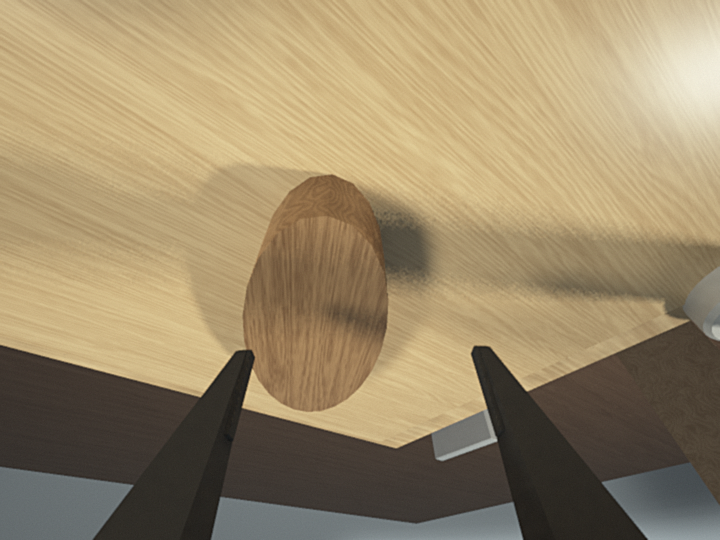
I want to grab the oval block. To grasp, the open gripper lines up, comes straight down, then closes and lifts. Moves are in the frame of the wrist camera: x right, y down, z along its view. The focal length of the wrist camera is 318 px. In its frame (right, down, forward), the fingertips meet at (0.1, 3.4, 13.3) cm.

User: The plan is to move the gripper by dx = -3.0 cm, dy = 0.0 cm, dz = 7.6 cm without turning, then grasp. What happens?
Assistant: It's held firmly, and lifts cleanly.
